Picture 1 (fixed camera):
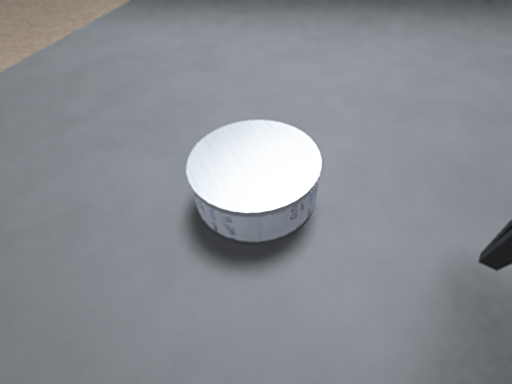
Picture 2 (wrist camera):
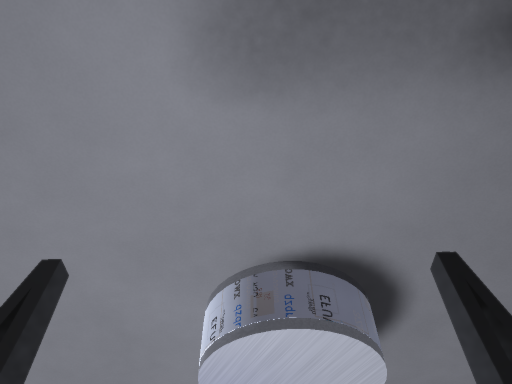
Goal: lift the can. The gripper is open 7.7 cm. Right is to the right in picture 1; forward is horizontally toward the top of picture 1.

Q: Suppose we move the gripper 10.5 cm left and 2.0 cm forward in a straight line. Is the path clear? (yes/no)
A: yes
